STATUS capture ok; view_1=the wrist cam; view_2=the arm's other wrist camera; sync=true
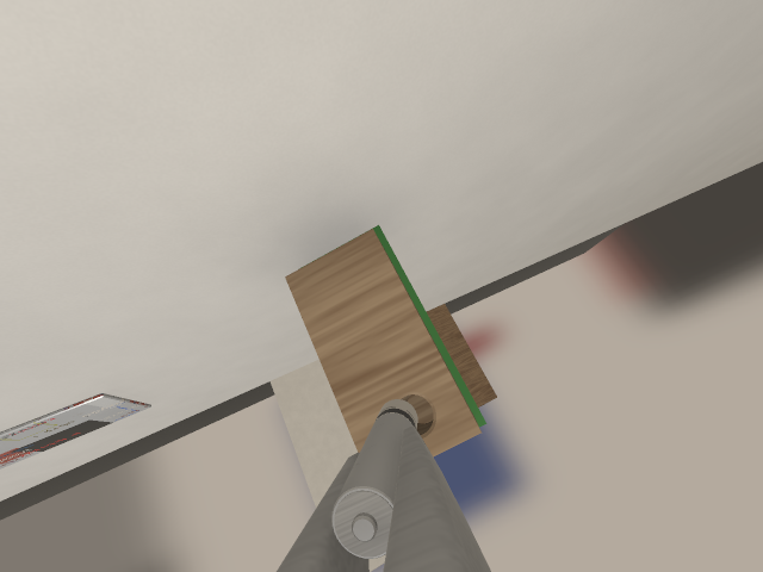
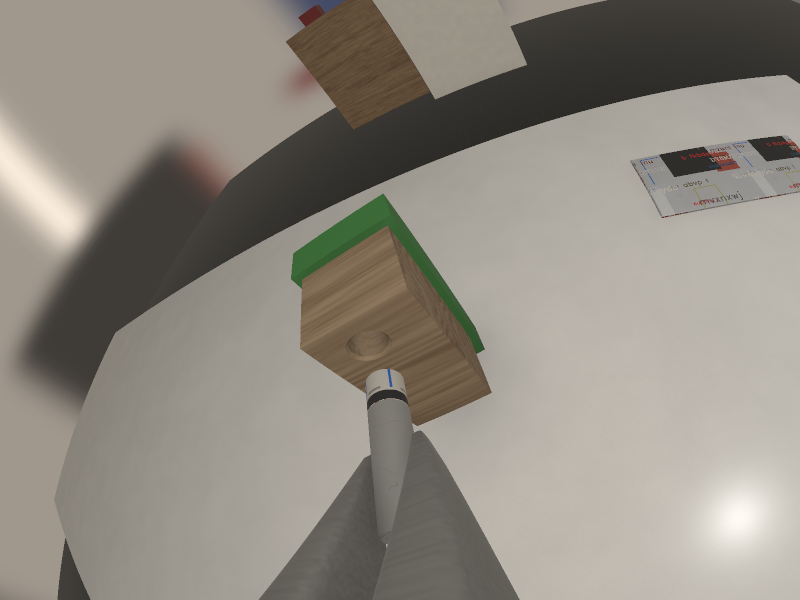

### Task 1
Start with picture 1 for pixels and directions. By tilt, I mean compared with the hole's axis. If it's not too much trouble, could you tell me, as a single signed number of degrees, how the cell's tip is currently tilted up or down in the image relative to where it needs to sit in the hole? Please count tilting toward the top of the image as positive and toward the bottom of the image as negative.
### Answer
+13°

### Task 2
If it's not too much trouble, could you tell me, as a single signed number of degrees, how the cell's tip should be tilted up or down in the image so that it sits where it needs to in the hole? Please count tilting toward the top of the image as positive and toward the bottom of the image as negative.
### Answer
-13°

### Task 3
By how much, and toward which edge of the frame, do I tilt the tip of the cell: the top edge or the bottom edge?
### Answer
13° toward the bottom edge

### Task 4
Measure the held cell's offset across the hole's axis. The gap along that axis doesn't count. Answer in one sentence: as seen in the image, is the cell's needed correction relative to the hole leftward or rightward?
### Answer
Its needed correction is rightward.

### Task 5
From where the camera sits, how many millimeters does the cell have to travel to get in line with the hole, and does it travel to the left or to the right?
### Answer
3 mm, to the right

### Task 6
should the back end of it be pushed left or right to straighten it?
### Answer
left
